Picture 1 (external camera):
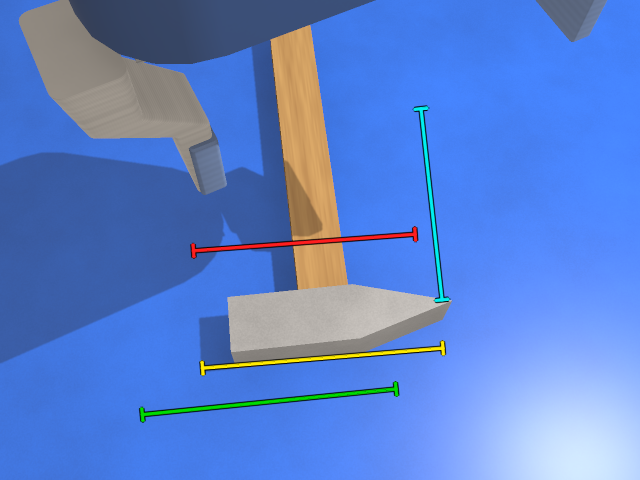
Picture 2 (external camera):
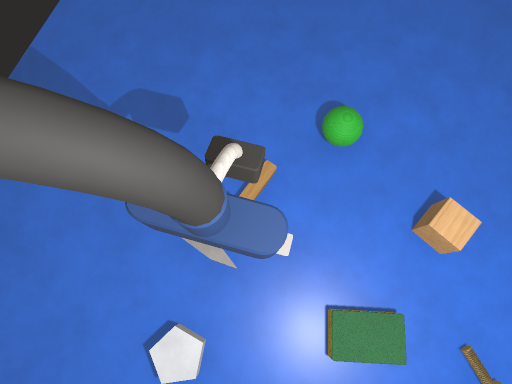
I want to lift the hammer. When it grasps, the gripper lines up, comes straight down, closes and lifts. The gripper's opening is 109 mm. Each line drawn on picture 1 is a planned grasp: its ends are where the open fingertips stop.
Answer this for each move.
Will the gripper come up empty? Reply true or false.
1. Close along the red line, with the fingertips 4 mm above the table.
false
